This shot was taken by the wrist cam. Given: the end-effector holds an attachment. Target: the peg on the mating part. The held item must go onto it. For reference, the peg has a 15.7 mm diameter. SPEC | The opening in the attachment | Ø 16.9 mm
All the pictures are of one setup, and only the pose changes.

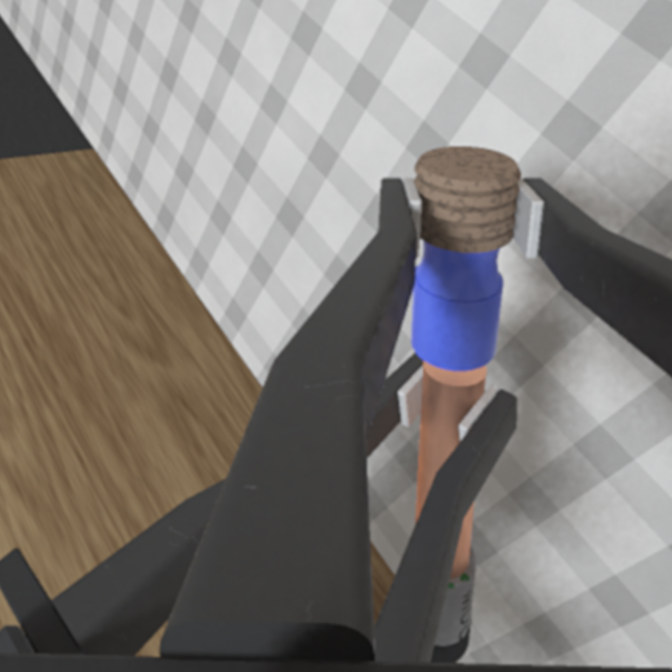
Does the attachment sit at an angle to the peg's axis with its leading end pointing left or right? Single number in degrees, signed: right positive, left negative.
0

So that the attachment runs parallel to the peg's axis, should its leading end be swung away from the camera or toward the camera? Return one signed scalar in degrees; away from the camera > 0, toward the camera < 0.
-4

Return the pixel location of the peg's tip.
[454, 366]

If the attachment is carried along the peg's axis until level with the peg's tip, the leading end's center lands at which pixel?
[450, 380]

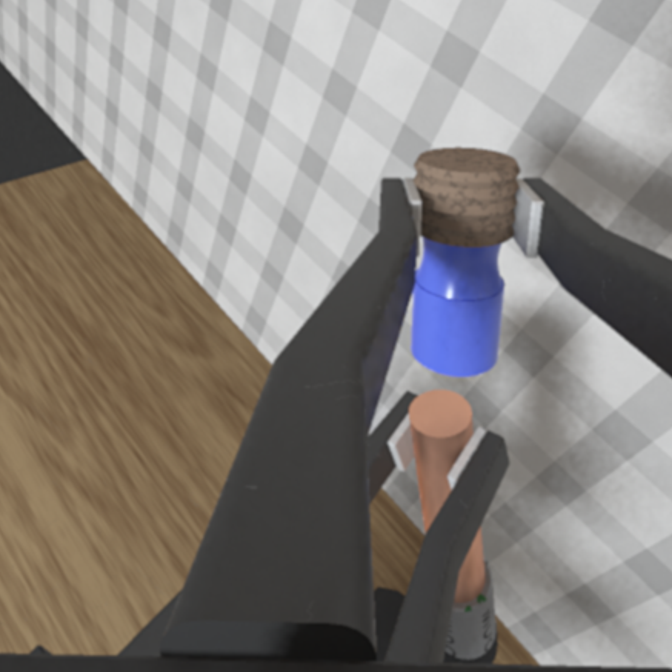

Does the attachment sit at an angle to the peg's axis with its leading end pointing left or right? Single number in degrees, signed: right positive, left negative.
-8

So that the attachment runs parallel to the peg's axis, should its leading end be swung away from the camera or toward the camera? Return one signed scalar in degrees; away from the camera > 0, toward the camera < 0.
7

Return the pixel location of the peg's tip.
[439, 412]

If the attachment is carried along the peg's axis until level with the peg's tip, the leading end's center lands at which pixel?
[460, 420]

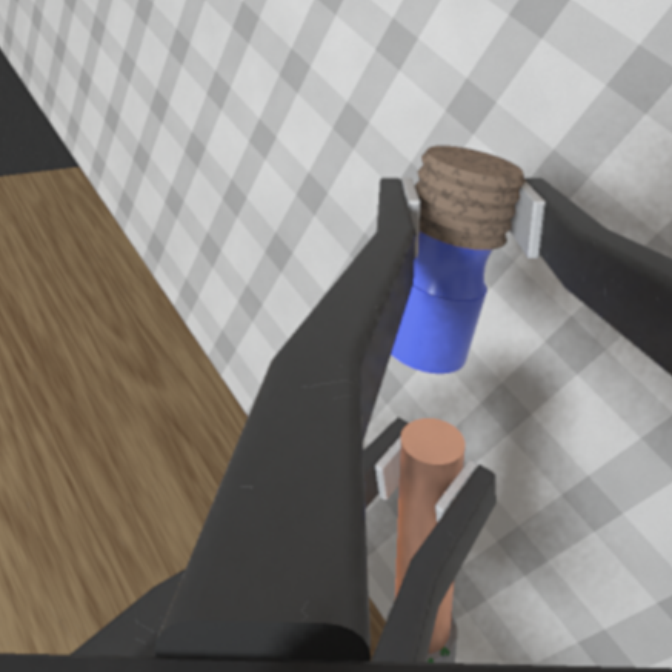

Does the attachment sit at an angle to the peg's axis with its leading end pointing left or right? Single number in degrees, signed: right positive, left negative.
-10

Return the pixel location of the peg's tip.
[432, 440]

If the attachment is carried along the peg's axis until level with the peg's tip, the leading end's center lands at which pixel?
[419, 440]

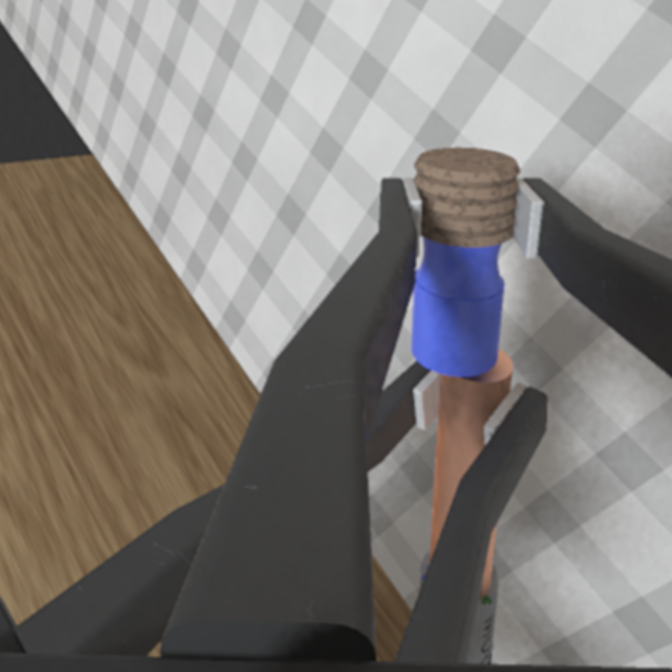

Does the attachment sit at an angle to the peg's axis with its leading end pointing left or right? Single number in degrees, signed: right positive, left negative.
0

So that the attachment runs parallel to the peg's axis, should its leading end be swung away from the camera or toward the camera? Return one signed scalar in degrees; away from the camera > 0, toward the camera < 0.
0

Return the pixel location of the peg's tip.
[476, 360]

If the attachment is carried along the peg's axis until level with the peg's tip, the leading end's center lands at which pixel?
[453, 351]

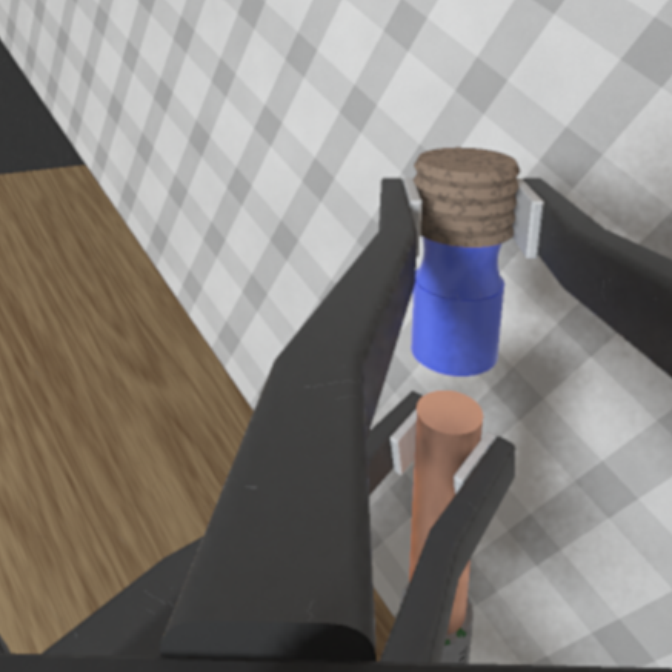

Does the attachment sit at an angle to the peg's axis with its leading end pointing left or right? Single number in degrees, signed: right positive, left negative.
0

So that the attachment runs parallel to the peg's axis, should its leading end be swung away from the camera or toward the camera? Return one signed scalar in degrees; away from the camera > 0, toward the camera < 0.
0

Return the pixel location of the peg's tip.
[449, 411]

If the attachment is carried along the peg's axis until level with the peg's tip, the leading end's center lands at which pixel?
[449, 411]

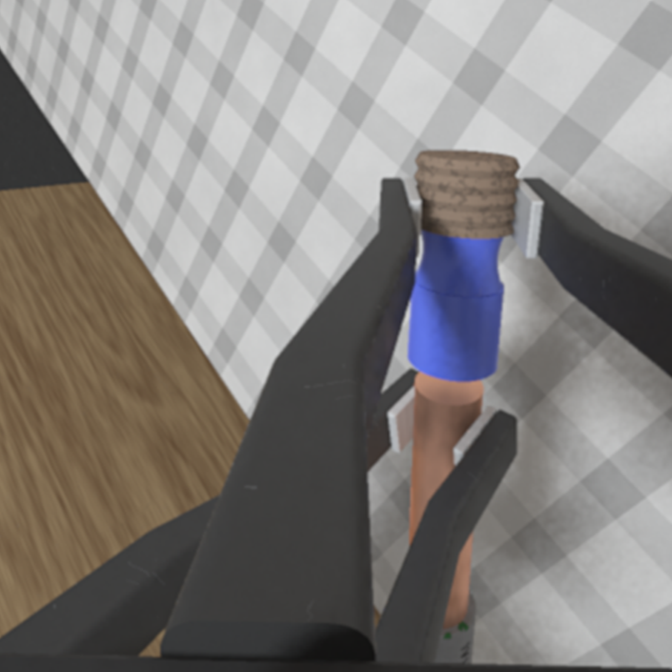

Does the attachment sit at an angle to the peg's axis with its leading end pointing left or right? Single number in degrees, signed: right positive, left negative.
-1

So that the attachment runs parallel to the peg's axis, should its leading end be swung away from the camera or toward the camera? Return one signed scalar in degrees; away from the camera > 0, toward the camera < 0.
6

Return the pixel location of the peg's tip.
[448, 384]

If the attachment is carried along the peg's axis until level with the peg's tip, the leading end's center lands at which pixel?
[449, 392]

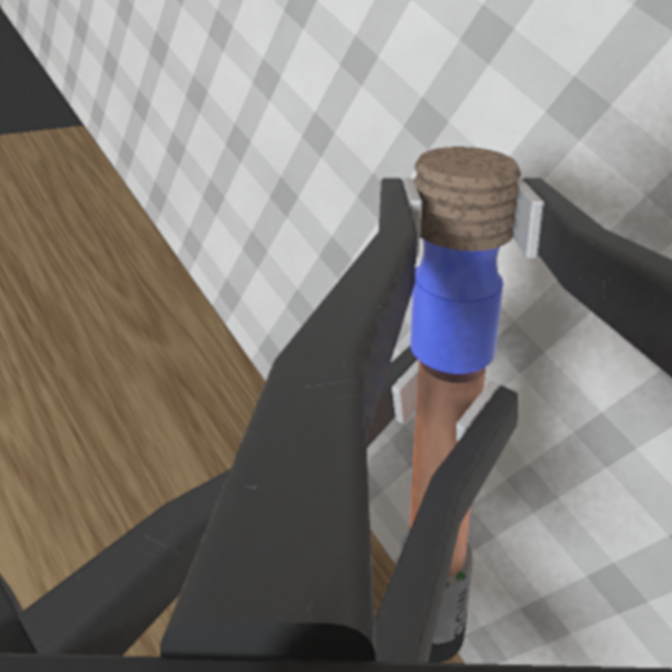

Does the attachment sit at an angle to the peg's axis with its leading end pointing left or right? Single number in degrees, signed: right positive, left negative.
0

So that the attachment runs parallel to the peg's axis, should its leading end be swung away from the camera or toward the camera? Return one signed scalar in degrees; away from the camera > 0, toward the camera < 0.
0

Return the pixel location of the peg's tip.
[452, 360]

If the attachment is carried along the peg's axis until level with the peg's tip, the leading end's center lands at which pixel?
[451, 359]

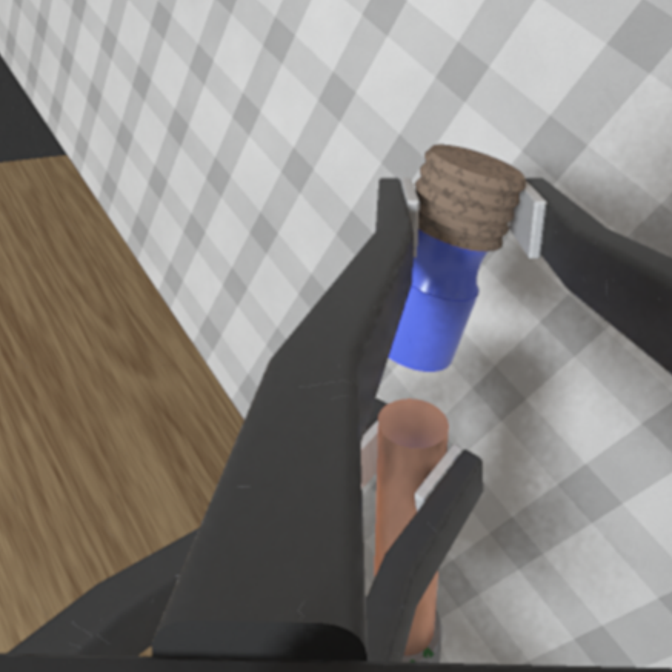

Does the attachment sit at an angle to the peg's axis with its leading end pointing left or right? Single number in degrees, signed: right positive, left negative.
-15

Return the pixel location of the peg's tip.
[413, 422]

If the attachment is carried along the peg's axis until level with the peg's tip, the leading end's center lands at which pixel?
[409, 391]
